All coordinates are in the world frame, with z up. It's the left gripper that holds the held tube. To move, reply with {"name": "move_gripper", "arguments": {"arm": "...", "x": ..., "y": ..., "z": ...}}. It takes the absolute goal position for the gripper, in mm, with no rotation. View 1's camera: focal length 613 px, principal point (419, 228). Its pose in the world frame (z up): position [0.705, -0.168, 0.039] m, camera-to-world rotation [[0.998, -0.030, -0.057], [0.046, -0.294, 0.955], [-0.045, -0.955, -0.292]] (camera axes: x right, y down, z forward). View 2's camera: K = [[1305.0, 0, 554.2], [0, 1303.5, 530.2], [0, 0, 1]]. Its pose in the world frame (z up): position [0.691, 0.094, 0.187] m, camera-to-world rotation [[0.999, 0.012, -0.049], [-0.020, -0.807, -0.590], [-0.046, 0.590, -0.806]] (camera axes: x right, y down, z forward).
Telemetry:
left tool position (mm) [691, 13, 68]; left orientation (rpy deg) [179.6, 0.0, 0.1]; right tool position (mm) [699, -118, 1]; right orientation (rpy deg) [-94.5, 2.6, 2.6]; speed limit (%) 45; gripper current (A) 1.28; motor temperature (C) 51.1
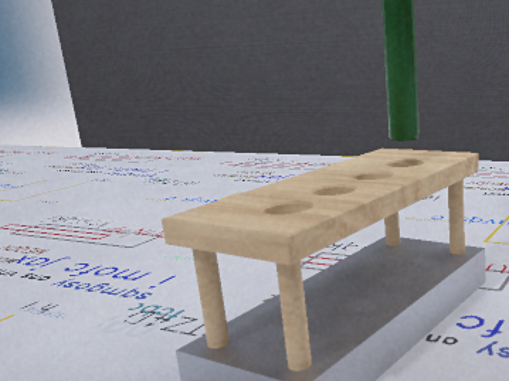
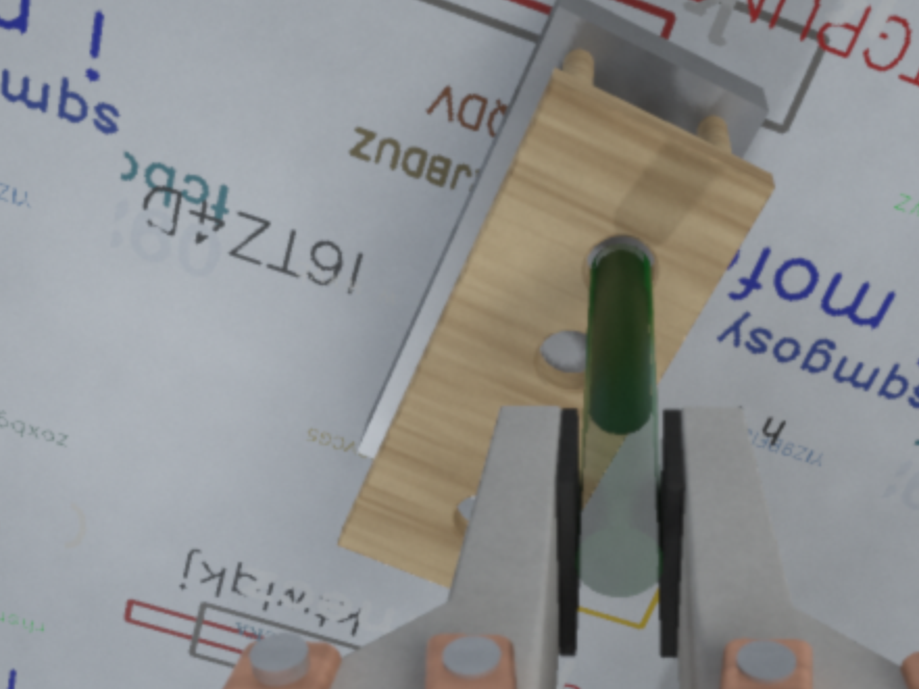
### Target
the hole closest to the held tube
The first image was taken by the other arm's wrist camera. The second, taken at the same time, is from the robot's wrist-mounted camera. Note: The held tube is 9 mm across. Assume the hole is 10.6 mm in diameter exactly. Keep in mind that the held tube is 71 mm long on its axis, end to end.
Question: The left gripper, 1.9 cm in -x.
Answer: {"name": "move_gripper", "arguments": {"arm": "left", "x": 672, "y": 13, "z": 68}}
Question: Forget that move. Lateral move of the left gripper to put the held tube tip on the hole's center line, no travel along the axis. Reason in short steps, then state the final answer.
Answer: Now at [691, 13, 68]
Move by [0, -3, 0]
x: 691 + 0 = 691
y: 13 - 3 = 10
z: 68 + 0 = 68
Final answer: {"name": "move_gripper", "arguments": {"arm": "left", "x": 691, "y": 10, "z": 68}}
